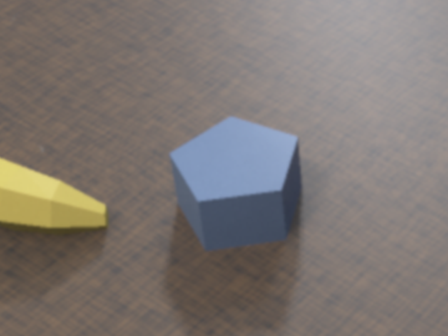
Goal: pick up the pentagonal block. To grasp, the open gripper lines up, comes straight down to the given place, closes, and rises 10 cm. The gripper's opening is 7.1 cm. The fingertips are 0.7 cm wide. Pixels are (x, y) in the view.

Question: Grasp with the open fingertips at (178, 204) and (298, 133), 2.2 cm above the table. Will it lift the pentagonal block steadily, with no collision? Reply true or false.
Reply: true
